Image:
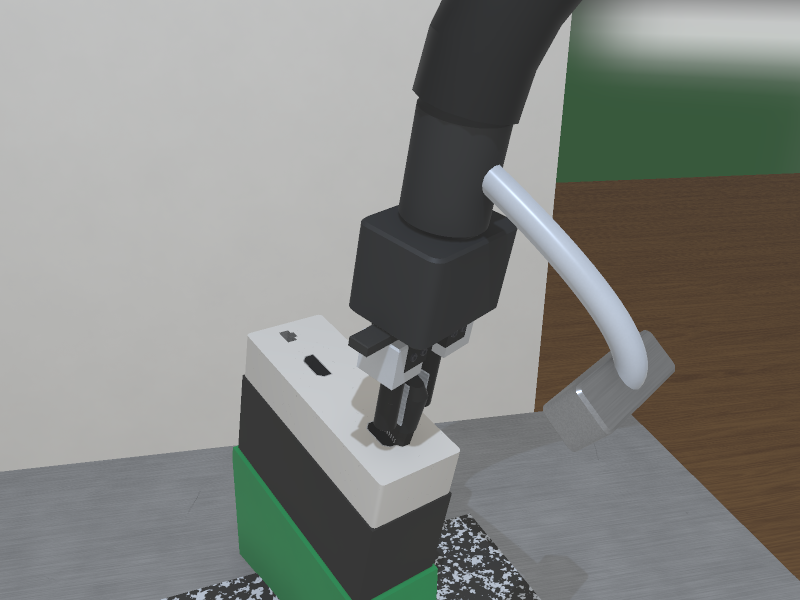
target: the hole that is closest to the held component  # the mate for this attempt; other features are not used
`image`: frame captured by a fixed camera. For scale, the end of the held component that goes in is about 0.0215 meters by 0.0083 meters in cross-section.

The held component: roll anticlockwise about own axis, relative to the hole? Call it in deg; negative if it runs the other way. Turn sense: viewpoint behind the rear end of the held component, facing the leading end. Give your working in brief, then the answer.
Across its leading end, its midline runs from [383, 419] to [403, 446]
Matched to the hole, that would run from [383, 419] to [404, 446]
So it's rolled about 2° clockwise
=> -2
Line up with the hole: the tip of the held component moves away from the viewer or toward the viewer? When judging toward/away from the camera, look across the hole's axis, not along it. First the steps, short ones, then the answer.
Leading end at [393, 433], hole at [380, 434]
Gap along the axis ≈ 1.6 mm
Pushed straight in, it lands at [393, 435]
Its miss has a component of 1.5 px away from the viewer
Scale that way ≈ 1.17 px/mm
Offset = 1.5 / 1.17 = 1.3 mm
=> toward
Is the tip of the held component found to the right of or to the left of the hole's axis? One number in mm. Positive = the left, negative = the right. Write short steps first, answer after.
Leading end at [393, 433], hole at [380, 434]
Gap along the axis ≈ 1.6 mm
Pushed straight in, it lands at [393, 435]
Its miss has a component of 12.1 px to the right
Scale that way ≈ 1.74 px/mm
Offset = 12.1 / 1.74 = 7.0 mm
=> -7.0
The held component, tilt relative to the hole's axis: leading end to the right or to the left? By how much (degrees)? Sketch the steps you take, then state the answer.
Leading end at [393, 433]
30 mm back along its center line: [405, 397]
If it were straight, that would be at [401, 392]
The difference has a component of 4.9 px to the right
At about 1.81 px/mm, that's 4.9 / 1.81 = 2.7 mm
Its rear end leans asin(2.7 / 30) = 5° that way, so its leading end points to the left
=> left, 5 deg
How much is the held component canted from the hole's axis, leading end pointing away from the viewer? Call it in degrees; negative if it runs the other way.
6
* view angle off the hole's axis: 48 deg
